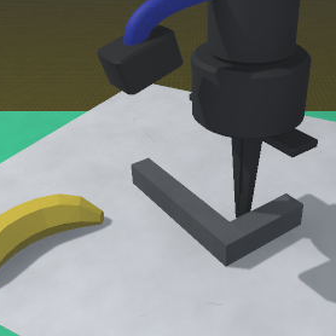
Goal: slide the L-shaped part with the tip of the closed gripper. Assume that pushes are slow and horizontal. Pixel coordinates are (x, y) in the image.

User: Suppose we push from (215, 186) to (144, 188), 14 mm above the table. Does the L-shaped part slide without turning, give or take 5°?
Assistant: No

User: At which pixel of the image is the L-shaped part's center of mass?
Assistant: (207, 211)

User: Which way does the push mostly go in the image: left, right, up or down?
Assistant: left
